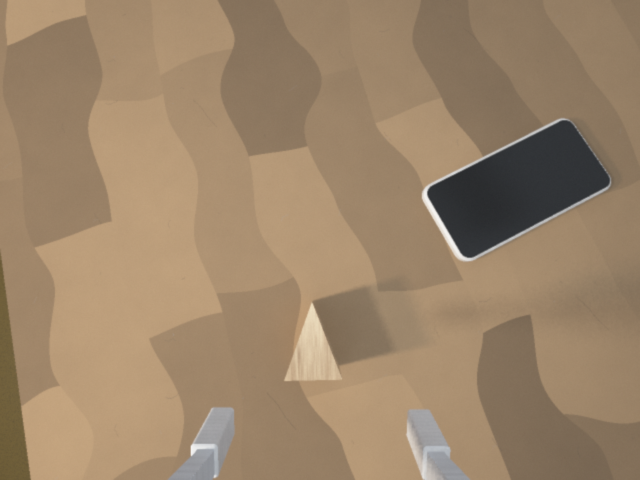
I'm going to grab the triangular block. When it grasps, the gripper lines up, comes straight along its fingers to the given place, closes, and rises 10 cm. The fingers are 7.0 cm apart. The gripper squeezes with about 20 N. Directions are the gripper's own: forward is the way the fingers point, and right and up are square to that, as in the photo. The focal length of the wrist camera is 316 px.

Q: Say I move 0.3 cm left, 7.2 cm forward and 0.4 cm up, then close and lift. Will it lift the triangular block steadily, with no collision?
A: No

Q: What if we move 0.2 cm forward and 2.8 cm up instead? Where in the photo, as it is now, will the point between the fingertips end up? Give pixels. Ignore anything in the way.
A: [320, 353]

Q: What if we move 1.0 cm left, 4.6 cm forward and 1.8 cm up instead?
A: [302, 333]
